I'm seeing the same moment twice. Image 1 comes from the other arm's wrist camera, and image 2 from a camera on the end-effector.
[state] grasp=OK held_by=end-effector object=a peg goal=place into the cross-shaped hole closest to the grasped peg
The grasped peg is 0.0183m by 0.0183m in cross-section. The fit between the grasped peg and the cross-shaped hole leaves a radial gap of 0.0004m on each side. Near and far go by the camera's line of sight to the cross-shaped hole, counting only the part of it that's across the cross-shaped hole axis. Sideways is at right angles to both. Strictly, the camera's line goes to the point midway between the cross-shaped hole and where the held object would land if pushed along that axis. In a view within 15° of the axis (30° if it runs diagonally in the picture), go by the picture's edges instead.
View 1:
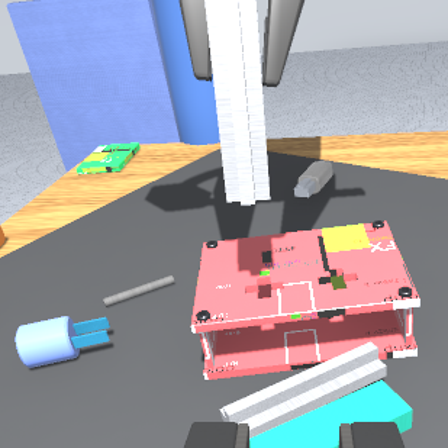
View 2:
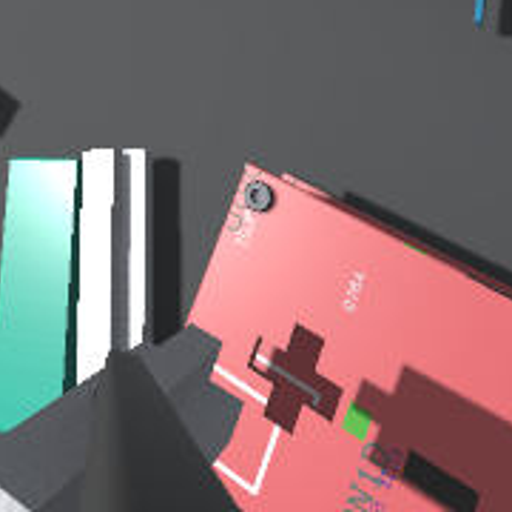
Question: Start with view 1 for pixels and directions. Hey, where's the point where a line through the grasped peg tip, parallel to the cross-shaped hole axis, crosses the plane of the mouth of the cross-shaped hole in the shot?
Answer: (263, 293)

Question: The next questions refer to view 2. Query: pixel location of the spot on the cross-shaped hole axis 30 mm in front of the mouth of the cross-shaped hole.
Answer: (247, 395)

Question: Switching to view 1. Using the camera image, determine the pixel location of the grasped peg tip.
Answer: (248, 198)

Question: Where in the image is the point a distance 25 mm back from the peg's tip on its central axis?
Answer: (243, 137)

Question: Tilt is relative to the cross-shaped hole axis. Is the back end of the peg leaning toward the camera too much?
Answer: No

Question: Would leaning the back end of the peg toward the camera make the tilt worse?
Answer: No

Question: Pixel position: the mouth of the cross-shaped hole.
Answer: (264, 287)

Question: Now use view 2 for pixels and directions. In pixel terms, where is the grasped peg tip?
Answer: (187, 387)

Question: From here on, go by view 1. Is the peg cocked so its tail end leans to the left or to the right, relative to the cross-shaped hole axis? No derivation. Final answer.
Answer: right

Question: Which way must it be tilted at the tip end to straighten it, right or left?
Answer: right

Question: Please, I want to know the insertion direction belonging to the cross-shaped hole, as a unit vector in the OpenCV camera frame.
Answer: [0.10, 0.78, 0.62]

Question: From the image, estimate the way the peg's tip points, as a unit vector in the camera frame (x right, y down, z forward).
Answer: [0.05, 0.86, 0.50]

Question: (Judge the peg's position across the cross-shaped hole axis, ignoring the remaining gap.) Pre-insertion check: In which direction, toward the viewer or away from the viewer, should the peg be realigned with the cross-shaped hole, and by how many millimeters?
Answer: Away from the viewer, 5.1 mm

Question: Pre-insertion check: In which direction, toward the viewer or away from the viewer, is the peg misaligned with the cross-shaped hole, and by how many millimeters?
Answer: Toward the viewer, 5.1 mm

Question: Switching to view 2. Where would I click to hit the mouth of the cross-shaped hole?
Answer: (293, 377)

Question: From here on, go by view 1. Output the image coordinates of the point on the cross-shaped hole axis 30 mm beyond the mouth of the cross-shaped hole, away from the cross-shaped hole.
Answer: (255, 231)

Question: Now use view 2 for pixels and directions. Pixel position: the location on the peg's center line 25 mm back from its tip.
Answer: (138, 433)

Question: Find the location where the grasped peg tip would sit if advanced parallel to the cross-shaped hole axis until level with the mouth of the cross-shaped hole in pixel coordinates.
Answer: (271, 361)

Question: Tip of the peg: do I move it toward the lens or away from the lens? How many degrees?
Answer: Toward the lens, 3°
